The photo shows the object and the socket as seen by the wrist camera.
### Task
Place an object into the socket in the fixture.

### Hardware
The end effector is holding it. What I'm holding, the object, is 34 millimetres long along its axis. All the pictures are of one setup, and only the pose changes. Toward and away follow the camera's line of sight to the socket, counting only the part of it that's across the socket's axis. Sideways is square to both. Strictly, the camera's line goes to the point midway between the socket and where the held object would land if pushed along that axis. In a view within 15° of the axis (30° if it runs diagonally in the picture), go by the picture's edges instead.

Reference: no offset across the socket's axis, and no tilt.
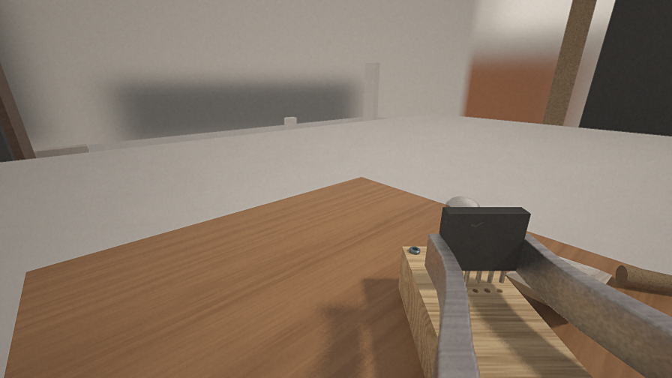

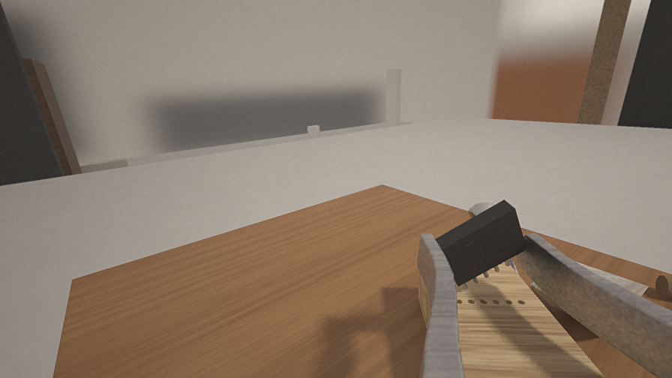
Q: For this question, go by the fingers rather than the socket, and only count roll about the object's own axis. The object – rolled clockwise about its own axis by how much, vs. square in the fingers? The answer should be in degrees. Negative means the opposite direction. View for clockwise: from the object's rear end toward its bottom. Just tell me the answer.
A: -13
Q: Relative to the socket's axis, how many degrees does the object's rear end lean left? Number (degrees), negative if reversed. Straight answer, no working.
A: 15
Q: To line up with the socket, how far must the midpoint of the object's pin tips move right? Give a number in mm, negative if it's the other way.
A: 0.8
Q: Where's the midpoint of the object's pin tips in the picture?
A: (491, 272)
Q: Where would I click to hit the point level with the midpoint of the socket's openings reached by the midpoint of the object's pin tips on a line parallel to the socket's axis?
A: (489, 289)
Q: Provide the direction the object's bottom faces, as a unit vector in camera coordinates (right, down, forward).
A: [0.51, 0.68, 0.53]
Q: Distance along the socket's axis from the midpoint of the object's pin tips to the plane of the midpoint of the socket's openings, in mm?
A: 8.9 mm

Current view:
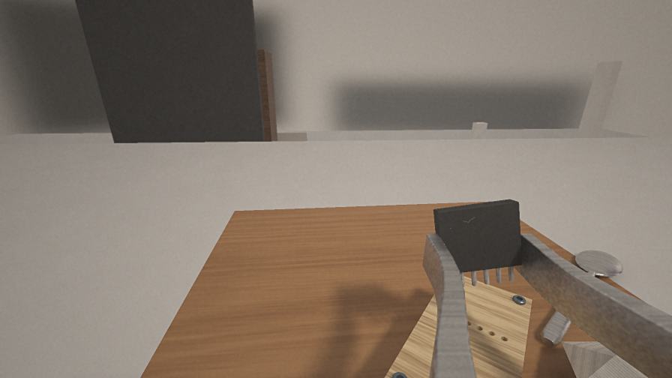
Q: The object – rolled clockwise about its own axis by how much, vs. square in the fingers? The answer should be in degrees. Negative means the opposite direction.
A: 1
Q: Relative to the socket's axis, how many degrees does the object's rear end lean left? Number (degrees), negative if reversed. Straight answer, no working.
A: 13
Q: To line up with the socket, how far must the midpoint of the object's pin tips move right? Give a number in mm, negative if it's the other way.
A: 0.7
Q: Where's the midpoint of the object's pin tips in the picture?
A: (480, 284)
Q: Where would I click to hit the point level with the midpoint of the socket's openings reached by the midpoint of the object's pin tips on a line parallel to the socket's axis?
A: (469, 334)
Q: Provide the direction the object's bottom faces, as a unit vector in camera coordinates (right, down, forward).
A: [0.14, 0.98, 0.14]
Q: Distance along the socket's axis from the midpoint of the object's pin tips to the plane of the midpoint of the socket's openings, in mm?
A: 27.4 mm

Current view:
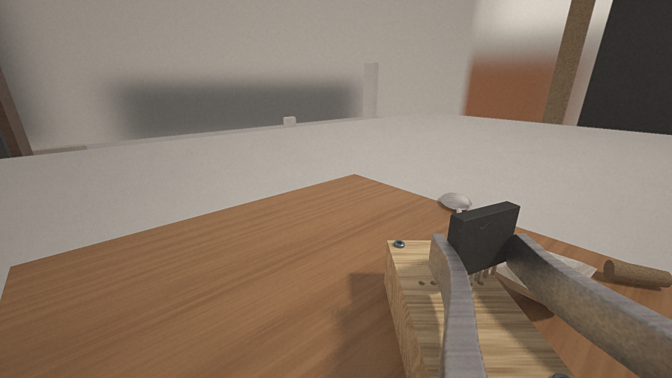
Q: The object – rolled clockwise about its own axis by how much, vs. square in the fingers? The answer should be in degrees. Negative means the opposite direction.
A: -26
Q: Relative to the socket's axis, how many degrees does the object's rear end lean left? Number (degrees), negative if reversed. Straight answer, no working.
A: 0
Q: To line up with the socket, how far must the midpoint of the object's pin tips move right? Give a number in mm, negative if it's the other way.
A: -7.9
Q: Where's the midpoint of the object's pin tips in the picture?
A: (472, 281)
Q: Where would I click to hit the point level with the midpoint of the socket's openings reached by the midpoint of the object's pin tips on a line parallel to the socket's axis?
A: (472, 283)
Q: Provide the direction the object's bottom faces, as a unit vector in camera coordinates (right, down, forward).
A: [0.00, 0.93, 0.36]
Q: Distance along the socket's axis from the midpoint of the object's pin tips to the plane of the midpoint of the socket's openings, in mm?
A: 0.7 mm

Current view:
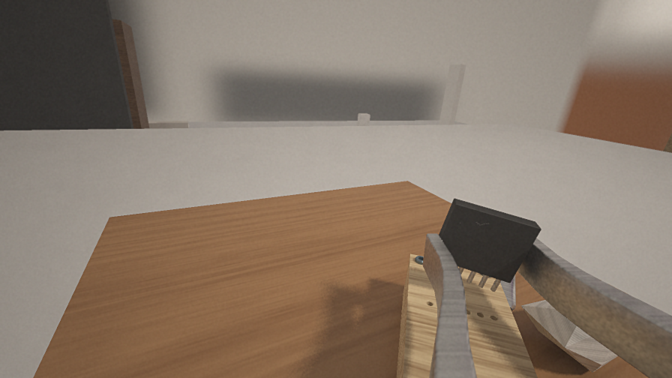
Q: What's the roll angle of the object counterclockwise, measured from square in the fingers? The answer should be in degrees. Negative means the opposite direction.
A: -15
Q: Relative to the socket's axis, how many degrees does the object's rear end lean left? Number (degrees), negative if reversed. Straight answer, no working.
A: -9
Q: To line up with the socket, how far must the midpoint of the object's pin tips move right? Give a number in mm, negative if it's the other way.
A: 2.4
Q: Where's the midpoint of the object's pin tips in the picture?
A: (462, 280)
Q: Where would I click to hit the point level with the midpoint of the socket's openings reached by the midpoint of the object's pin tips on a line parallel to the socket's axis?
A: (458, 297)
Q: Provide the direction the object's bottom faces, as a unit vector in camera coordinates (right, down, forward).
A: [-0.21, 0.89, 0.40]
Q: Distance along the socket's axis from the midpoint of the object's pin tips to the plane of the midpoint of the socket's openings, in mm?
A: 9.3 mm

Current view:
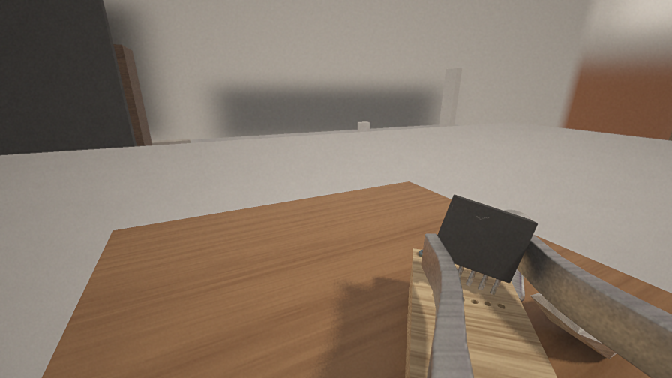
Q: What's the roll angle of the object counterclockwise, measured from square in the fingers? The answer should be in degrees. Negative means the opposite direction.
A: -10
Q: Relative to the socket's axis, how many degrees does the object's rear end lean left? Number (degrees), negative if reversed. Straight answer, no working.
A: -11
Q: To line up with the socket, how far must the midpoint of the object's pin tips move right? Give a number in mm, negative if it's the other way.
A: 3.2
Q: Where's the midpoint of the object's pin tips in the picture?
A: (461, 282)
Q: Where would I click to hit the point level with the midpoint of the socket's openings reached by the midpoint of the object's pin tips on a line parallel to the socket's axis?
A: (460, 291)
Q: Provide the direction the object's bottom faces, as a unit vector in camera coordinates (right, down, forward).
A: [-0.30, 0.93, 0.19]
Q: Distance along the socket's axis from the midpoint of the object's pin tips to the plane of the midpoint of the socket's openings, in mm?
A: 4.6 mm

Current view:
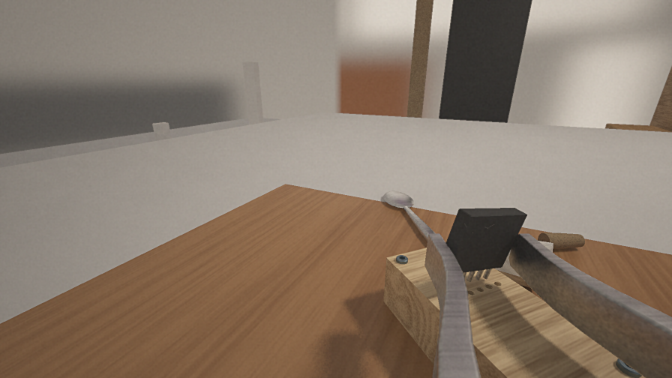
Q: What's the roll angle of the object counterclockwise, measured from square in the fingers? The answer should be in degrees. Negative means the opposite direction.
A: 22
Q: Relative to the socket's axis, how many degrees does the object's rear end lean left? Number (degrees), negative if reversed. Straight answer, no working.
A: -10
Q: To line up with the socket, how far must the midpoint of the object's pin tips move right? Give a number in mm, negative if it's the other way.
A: 4.9
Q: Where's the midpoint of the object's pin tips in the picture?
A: (464, 280)
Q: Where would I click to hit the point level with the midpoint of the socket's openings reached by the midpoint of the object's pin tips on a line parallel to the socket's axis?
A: (463, 287)
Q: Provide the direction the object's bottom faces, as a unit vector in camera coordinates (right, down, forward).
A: [-0.18, 0.91, 0.38]
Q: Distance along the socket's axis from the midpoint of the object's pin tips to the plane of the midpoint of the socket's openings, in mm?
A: 3.3 mm

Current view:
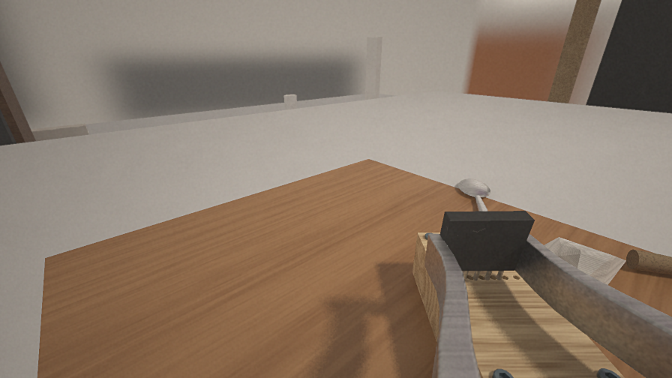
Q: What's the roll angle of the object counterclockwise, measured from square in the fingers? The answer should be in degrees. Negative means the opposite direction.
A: 0
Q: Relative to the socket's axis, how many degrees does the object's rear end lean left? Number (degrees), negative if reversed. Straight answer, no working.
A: -3
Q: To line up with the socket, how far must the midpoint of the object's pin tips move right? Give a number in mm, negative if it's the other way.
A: 6.6
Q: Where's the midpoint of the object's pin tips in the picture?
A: (469, 278)
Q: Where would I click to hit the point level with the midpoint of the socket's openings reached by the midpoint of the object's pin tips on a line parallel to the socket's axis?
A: (469, 279)
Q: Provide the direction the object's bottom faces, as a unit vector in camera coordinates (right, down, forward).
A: [0.01, 0.86, 0.51]
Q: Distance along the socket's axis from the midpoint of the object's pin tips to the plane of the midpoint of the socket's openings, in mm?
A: 0.3 mm
